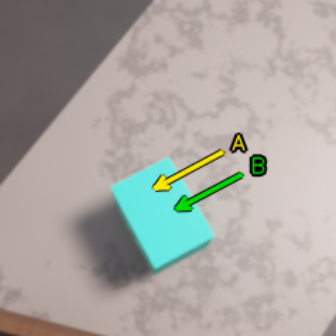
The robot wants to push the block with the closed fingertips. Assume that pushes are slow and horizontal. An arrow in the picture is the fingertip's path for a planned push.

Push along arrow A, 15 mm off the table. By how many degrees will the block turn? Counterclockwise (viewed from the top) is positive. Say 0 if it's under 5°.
33

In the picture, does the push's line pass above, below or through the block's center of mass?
Above it

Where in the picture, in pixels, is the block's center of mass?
(161, 218)

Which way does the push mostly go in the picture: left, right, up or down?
left

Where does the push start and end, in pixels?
From (221, 152) to (156, 187)
